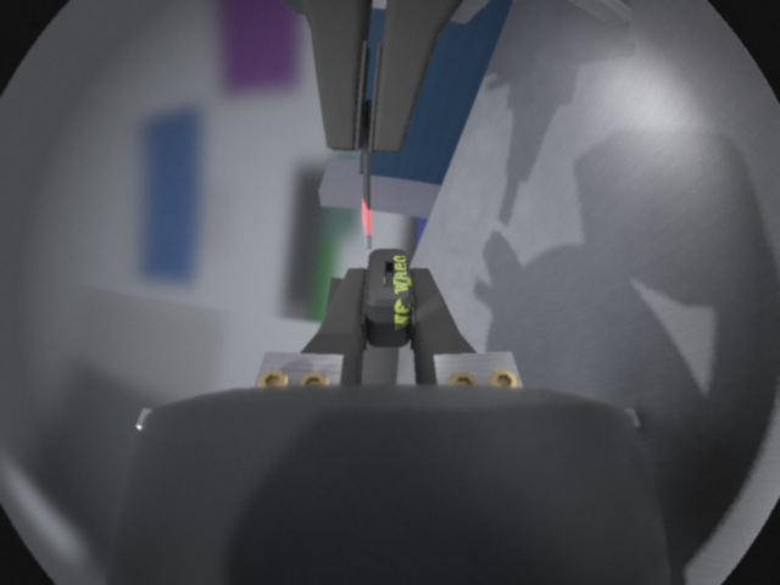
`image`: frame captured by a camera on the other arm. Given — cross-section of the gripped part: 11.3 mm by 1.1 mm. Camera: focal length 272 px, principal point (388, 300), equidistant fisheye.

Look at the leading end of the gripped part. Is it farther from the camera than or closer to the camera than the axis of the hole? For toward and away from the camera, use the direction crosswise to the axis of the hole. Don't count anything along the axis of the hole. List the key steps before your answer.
Tip at (367, 240), hole at (389, 272)
Gap along the axis ≈ 8.5 mm
Pushed straight in, it lands at (368, 267)
Its miss has a component of 5.7 px farther from the camera
Scale that way ≈ 1.97 px/mm
Offset = 5.7 / 1.97 = 2.9 mm
=> Farther
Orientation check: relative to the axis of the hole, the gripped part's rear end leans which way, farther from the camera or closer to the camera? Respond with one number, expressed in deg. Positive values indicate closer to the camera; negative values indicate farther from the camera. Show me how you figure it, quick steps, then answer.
If it were straight, the gripped part would be seen about 63° from end-on
It's seen about 67° from end-on
Its rear end leans 67 - 63 = 4° farther from the camera, so its tip points closer to the camera
=> -4
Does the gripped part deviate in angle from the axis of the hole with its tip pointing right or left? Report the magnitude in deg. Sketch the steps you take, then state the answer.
Tip at (367, 240)
30 mm back along its center line: (366, 123)
If it were straight, that would be at (362, 123)
The difference has a component of 3.5 px right
At about 4.47 px/mm, that's 3.5 / 4.47 = 0.8 mm
Its rear end leans asin(0.8 / 30) = 2° that way, so its tip points left
=> Left, 2 degrees
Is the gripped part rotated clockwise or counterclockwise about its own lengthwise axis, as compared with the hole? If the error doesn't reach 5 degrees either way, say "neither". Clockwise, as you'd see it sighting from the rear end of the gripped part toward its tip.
Counterclockwise
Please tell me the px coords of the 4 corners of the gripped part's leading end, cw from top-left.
(362, 232), (366, 232), (371, 249), (367, 249)
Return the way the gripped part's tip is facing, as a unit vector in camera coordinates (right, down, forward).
[-0.02, 0.81, 0.59]
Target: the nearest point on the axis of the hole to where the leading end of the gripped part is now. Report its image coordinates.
(389, 244)
